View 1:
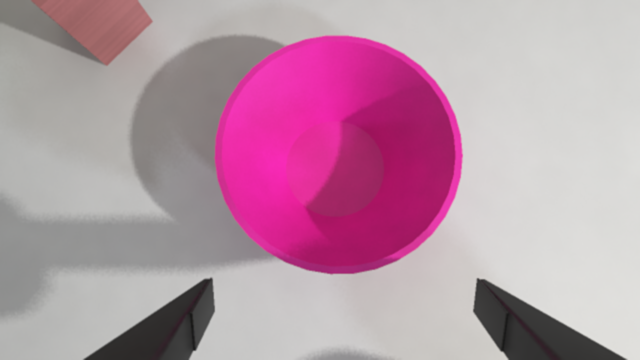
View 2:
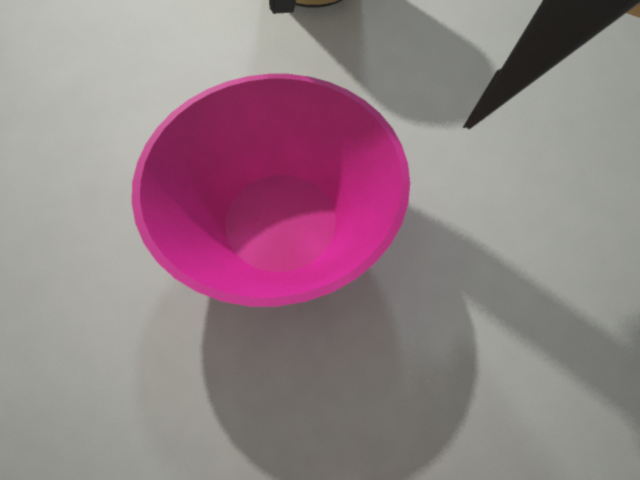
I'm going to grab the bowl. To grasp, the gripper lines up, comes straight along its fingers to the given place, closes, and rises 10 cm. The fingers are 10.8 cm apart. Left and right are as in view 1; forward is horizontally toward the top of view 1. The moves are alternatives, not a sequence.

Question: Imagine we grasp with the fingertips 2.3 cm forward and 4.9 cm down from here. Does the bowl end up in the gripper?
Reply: No

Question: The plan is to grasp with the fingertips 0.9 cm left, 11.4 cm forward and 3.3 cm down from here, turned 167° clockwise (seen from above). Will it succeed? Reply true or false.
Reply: false

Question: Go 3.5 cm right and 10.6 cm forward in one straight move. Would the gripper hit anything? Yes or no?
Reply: No
